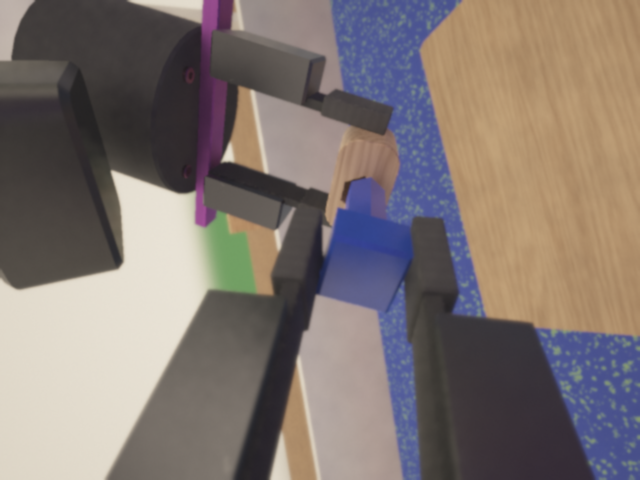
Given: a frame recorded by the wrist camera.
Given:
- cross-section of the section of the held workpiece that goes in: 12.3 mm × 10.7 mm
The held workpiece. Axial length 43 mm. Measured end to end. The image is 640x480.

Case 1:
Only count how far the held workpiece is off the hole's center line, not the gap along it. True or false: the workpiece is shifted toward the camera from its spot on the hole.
True

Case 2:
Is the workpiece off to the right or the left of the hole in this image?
The right

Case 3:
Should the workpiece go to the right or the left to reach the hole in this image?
The left

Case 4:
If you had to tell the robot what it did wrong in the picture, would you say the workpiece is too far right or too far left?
I'd say it's too far right.
